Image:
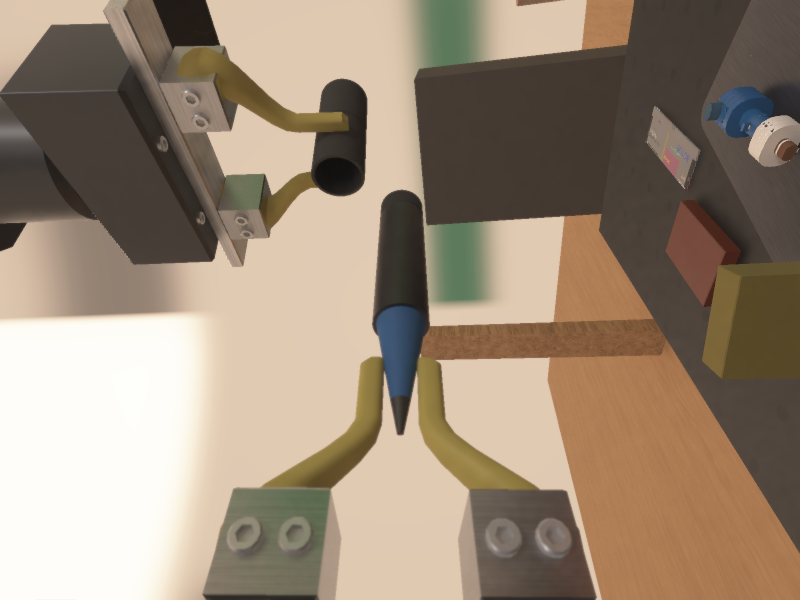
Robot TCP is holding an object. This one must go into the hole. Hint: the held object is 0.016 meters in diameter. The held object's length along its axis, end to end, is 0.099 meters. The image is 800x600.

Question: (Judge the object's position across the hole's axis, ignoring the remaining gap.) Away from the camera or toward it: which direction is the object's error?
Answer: Away from the camera.

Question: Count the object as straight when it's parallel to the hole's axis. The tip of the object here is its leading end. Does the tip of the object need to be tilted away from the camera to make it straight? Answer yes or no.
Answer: no

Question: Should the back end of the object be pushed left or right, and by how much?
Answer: Right, 3°

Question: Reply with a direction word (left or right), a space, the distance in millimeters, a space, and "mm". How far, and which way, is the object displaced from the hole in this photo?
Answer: right 24.1 mm

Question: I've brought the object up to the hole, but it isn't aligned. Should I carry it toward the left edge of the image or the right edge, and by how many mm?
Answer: The left edge, 24.1 mm
